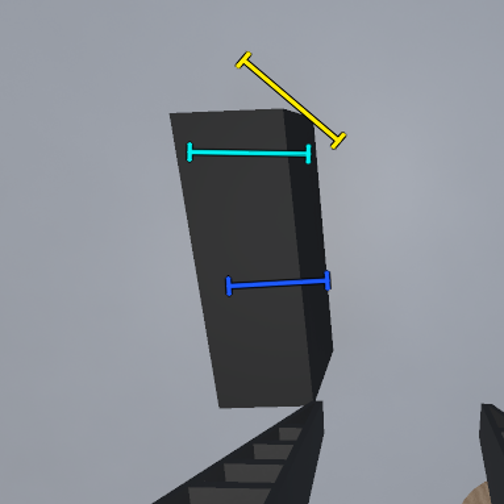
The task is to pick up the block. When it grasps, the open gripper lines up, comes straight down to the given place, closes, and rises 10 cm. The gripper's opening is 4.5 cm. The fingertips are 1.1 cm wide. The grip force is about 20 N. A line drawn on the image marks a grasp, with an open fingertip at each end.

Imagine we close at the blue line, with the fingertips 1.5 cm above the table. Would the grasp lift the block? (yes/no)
yes
